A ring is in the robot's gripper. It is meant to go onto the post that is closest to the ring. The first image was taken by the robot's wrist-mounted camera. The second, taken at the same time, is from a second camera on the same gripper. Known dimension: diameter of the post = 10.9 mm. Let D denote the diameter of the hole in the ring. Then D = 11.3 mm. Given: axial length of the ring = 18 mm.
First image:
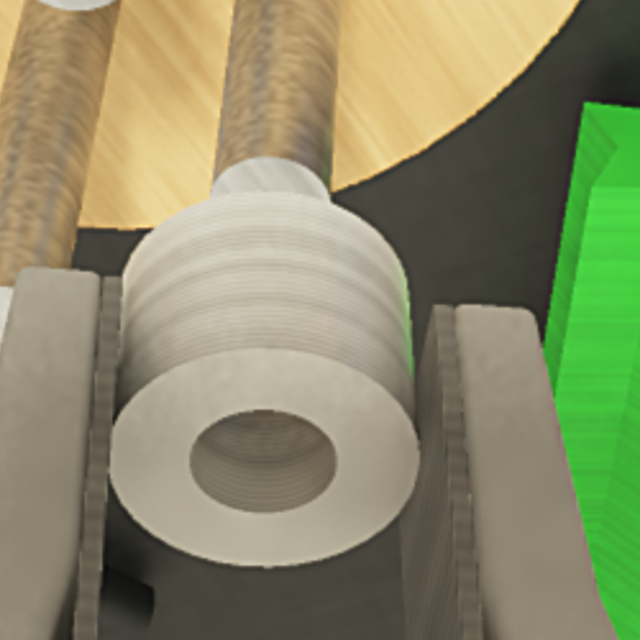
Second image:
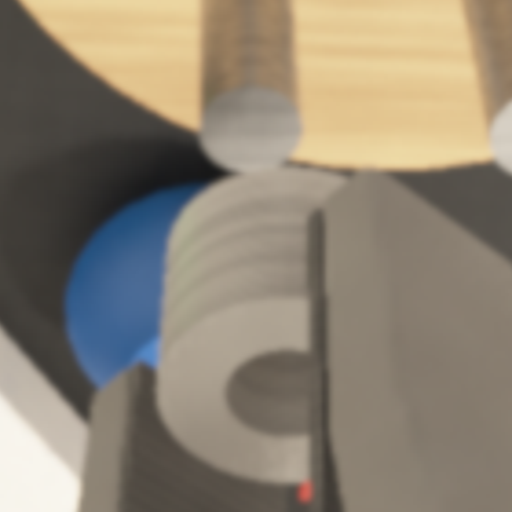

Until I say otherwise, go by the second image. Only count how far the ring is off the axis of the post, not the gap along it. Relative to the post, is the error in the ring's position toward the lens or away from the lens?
Away from the lens
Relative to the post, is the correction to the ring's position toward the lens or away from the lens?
Toward the lens
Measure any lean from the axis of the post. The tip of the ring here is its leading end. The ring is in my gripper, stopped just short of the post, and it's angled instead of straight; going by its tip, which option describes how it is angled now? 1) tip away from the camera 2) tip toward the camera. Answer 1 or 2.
2
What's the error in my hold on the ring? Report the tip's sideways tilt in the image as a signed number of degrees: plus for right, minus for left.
2°
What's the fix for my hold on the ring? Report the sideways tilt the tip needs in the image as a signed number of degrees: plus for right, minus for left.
-2°
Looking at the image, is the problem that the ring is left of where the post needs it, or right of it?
It's right of it.
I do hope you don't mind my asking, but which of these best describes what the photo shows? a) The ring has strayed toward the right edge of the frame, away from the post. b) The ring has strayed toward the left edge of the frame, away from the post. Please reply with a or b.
a
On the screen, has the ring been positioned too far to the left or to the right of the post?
It has been positioned too far to the right.
